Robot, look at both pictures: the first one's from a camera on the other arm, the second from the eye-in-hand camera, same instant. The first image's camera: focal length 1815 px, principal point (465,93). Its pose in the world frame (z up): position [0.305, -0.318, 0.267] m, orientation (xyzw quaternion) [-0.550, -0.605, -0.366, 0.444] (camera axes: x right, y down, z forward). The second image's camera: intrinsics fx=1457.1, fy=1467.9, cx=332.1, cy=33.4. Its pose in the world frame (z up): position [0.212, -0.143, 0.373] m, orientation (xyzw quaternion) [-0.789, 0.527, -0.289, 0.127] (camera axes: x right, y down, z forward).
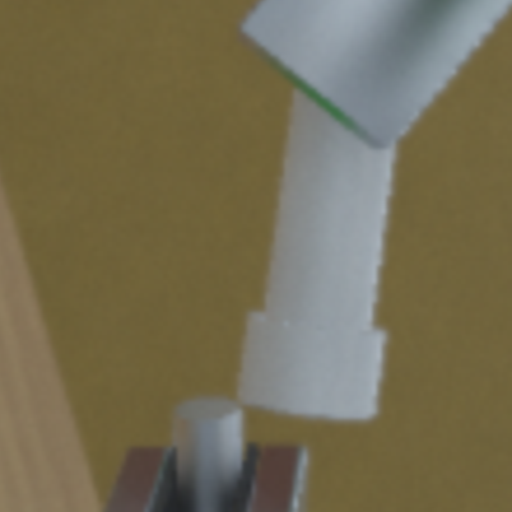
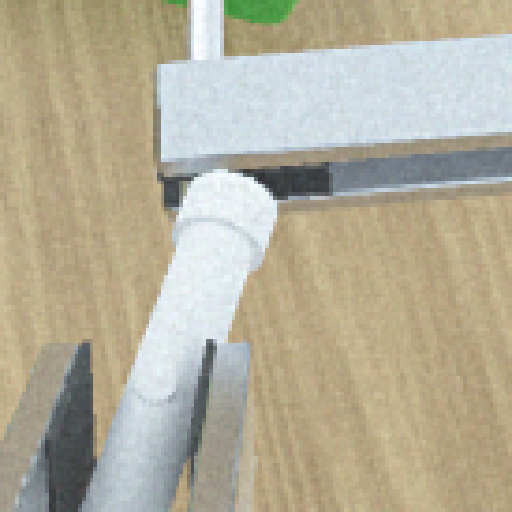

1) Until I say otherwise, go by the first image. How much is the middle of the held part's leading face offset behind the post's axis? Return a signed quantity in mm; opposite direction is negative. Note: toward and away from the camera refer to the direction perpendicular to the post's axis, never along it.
-6

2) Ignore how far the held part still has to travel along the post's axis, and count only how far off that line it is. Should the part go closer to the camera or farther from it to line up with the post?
Farther

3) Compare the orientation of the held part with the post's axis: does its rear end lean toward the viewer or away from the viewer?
Away

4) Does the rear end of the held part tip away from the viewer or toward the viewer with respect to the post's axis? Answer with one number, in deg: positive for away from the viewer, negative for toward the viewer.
14.0

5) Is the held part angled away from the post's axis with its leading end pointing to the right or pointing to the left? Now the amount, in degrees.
Left, 9.3°

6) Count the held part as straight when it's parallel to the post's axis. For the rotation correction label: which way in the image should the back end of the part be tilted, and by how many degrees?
Left, 9.3°

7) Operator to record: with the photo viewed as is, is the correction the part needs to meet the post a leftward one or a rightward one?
Leftward

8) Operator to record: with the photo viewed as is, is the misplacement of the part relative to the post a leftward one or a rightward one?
Rightward
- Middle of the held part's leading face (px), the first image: (305,408)
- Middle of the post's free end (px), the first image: (207,408)
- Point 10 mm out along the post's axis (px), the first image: (204,309)
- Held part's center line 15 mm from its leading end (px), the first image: (326,248)
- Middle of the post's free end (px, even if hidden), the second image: (202,226)
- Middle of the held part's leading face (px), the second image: (232,201)
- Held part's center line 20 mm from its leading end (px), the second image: (191,319)
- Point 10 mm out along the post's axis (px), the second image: (201,288)
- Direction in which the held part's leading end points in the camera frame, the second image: [0.22, -0.68, 0.70]
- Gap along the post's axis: 2 mm
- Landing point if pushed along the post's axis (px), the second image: (232,189)
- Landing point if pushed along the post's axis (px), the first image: (305,427)

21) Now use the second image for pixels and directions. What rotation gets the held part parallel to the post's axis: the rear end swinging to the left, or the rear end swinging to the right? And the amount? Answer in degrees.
Right, 15.4°
